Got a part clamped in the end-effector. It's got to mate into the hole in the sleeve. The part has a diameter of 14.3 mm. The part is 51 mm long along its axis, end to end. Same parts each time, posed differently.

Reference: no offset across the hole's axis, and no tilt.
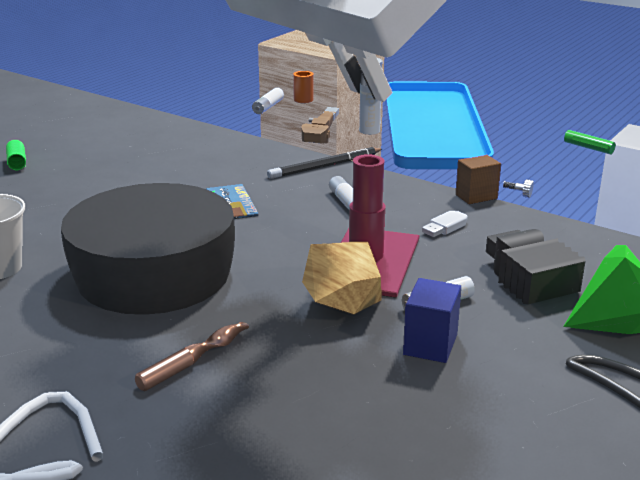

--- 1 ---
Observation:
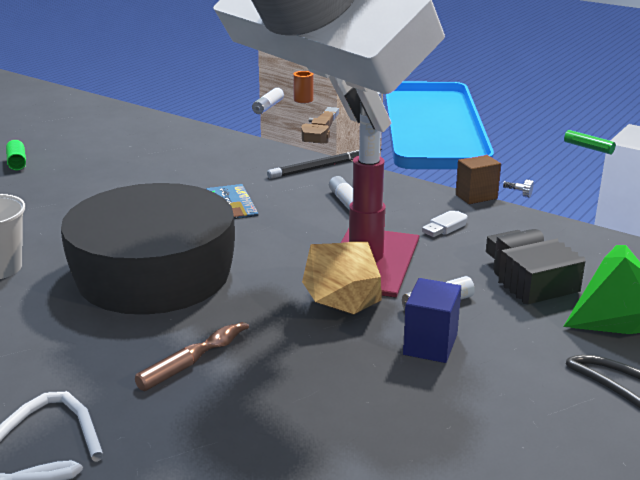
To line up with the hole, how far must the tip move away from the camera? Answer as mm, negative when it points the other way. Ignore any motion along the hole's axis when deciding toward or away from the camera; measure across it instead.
0.3
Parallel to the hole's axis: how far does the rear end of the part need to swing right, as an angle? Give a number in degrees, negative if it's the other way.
0
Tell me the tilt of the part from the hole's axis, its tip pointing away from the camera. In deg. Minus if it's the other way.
0
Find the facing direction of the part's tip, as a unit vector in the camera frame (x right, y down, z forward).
[0.00, 0.89, 0.46]

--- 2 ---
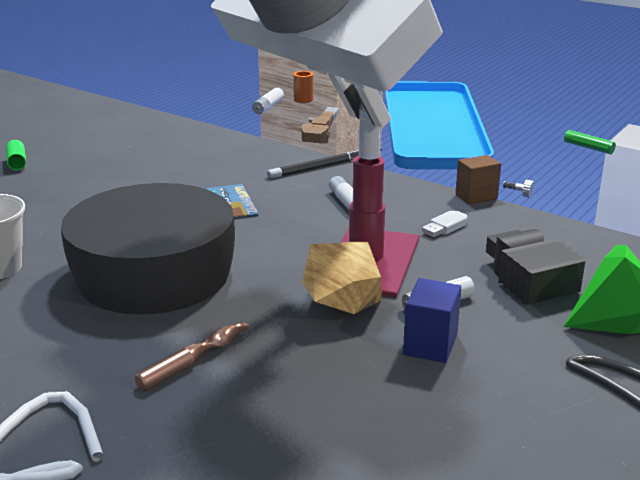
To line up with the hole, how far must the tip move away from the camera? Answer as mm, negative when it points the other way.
-0.4
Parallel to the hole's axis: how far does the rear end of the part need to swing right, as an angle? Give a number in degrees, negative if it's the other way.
0
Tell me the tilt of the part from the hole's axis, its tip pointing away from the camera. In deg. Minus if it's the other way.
0
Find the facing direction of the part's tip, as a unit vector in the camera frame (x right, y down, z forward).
[0.00, 0.89, 0.46]

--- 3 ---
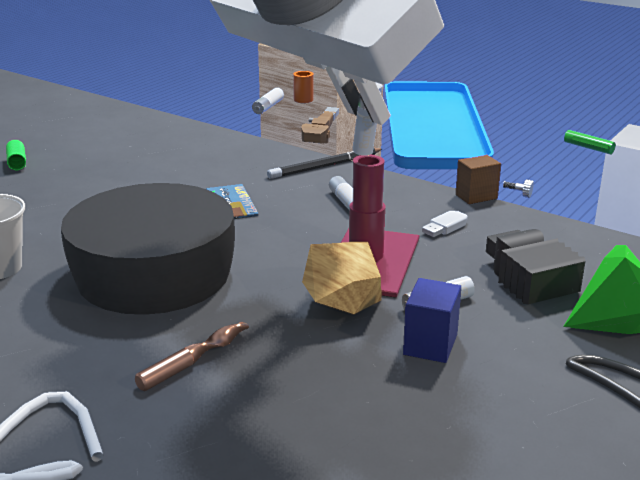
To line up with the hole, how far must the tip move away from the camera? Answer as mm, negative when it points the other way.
4.2
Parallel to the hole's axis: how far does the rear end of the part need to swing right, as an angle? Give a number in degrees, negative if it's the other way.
-6
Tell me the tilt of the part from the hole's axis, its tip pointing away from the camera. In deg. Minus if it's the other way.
6
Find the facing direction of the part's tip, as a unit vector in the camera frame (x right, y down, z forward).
[-0.09, 0.83, 0.55]

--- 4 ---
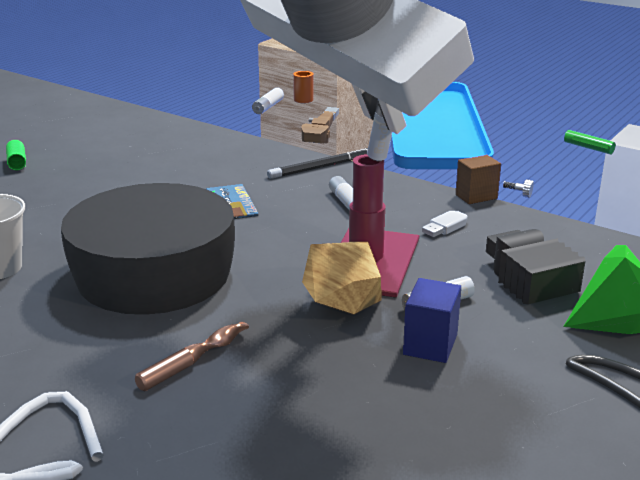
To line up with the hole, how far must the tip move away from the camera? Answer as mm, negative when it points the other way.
-3.9
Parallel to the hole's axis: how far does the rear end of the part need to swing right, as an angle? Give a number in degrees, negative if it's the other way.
-9
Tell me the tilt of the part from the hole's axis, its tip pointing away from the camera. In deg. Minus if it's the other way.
10
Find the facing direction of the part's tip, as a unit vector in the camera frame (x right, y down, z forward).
[-0.14, 0.78, 0.61]

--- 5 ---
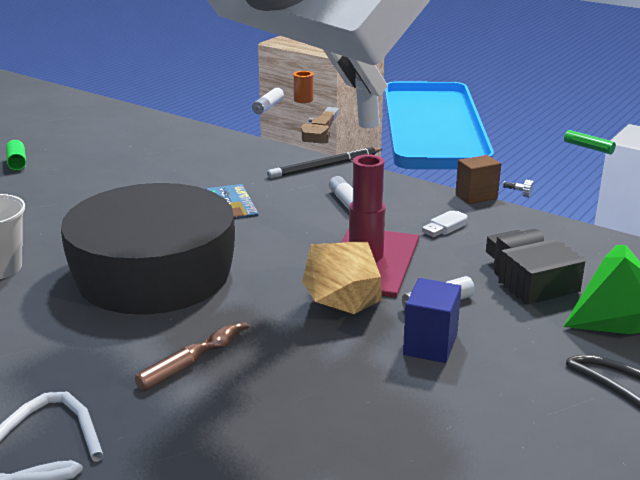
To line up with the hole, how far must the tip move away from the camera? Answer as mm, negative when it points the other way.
-0.2
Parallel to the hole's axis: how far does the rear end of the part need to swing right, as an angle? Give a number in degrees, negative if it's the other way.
5
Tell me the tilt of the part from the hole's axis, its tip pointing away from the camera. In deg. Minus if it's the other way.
5
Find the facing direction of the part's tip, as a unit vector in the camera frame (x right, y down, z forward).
[0.09, 0.84, 0.53]
